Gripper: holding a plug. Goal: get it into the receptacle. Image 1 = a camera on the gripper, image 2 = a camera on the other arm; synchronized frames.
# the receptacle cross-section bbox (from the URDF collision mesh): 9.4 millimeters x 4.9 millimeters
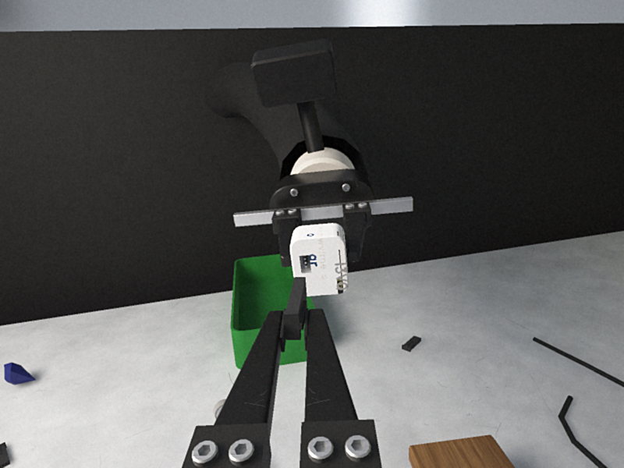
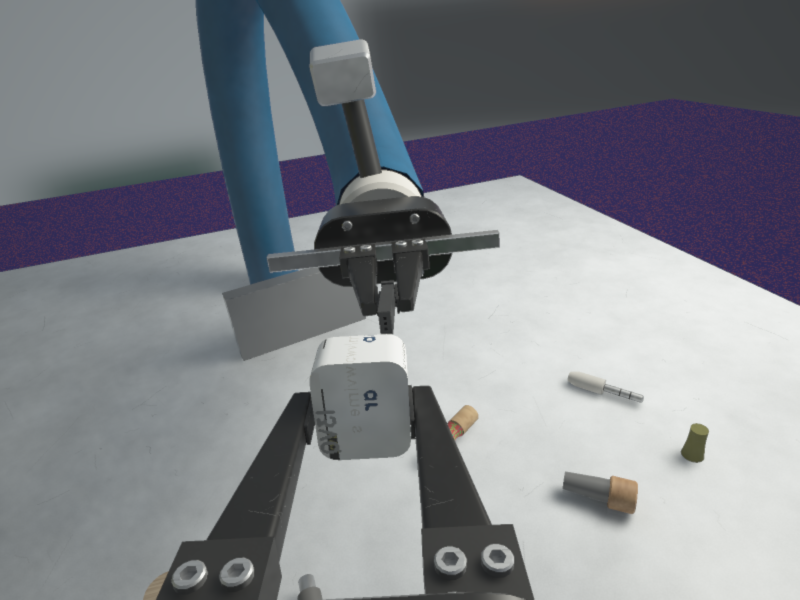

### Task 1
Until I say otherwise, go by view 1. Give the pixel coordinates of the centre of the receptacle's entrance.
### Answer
(305, 264)
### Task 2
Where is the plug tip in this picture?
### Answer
(300, 286)
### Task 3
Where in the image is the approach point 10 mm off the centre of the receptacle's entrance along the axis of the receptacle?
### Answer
(304, 274)
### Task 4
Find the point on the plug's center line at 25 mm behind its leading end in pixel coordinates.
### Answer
(293, 323)
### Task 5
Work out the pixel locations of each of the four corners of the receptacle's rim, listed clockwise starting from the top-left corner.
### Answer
(299, 255), (309, 254), (311, 272), (301, 273)
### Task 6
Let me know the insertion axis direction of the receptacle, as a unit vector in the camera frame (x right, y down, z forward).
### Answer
[0.04, -0.38, 0.92]
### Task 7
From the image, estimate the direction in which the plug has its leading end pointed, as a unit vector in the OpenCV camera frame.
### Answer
[0.08, -0.38, 0.92]
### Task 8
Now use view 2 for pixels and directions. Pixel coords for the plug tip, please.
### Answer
(385, 323)
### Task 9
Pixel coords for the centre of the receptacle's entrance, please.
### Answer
(385, 373)
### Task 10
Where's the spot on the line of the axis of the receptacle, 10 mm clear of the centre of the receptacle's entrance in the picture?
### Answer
(385, 356)
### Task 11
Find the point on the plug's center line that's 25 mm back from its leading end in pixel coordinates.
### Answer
(388, 295)
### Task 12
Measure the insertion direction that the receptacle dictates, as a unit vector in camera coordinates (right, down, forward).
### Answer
[0.02, 0.39, -0.92]
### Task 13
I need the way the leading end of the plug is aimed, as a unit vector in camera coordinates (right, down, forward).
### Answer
[-0.02, 0.40, -0.92]
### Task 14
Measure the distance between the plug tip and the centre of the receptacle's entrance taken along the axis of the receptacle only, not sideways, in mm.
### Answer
27 mm
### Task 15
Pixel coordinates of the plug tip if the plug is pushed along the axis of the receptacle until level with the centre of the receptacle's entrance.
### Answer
(385, 363)
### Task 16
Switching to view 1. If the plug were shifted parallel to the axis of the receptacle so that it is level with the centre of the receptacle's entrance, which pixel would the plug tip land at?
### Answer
(304, 257)
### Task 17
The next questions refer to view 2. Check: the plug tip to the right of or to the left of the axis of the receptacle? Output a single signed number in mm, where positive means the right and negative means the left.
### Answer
0
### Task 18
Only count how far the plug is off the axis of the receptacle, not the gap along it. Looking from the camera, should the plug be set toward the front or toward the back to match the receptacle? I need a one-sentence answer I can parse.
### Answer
It should be set toward the back.
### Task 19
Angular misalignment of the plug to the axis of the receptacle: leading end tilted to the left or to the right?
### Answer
left
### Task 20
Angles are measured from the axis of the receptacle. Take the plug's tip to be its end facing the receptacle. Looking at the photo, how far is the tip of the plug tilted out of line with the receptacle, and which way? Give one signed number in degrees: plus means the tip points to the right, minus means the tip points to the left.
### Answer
-2°
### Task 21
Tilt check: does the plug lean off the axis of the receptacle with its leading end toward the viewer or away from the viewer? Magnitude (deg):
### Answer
0°
